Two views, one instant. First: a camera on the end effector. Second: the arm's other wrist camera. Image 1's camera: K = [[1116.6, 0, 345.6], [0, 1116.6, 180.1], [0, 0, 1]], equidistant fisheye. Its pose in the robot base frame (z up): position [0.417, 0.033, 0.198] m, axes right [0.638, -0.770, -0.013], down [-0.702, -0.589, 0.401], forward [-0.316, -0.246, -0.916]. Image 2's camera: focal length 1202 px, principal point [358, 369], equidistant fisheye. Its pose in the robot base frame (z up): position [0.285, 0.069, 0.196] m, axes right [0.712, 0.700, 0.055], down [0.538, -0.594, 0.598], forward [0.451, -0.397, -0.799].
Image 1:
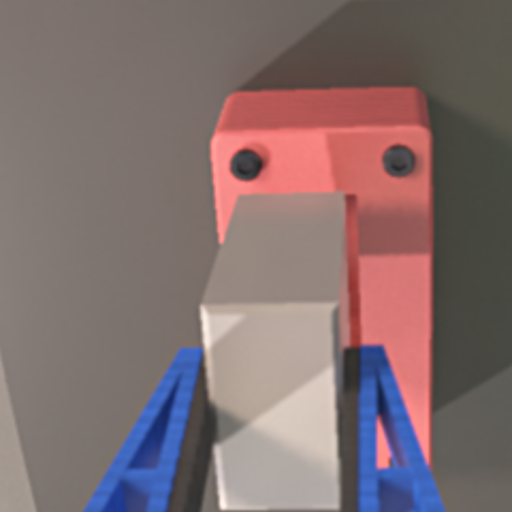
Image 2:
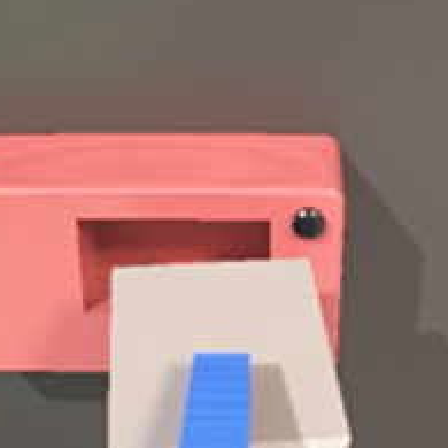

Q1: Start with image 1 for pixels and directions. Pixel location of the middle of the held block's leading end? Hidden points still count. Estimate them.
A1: [296, 278]
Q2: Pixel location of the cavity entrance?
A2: [306, 278]
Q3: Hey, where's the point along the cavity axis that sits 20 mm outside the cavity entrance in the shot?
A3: [300, 340]
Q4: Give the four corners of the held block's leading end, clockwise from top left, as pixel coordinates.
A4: [244, 197], [339, 194], [345, 355], [255, 357]
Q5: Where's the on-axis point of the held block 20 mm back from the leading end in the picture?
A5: [287, 333]
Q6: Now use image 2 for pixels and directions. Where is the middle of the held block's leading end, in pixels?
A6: [211, 305]
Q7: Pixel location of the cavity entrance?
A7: [174, 267]
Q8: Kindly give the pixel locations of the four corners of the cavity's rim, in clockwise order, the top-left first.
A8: [75, 218], [271, 219], [269, 314], [84, 313]
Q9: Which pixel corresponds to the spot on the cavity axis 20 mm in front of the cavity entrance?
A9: [164, 339]
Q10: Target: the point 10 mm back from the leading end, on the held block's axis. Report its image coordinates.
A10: [215, 343]
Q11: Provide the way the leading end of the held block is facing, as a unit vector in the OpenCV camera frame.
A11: [-0.16, -0.60, 0.79]
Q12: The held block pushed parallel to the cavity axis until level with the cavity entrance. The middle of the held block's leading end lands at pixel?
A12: [214, 263]
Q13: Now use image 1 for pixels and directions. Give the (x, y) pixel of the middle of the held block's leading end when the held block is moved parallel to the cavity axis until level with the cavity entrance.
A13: [299, 244]
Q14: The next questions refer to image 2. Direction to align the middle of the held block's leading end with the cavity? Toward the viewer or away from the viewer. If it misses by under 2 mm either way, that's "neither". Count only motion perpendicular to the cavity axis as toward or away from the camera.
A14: neither
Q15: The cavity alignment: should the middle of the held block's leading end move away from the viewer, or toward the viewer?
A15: away
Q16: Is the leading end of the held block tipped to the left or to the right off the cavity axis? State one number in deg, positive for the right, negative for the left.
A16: -6
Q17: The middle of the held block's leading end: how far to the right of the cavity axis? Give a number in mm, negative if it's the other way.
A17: 6.4
